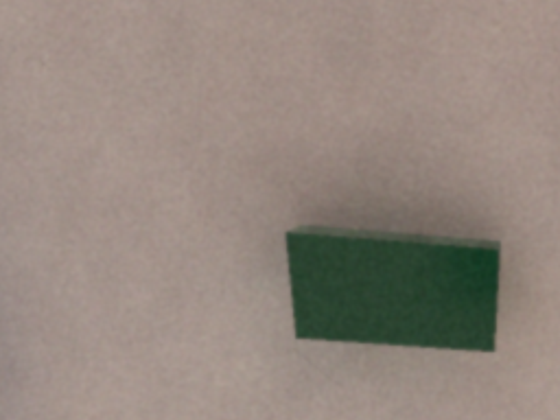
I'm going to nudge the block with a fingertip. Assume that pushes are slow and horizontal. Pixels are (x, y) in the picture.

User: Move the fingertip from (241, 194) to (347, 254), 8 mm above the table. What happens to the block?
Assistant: It slides along with almost no turn.
